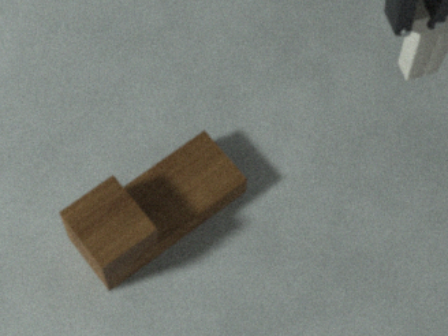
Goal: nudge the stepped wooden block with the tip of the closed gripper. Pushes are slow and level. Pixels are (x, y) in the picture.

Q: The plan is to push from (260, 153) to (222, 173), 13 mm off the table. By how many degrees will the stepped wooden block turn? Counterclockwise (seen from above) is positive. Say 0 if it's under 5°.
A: 0
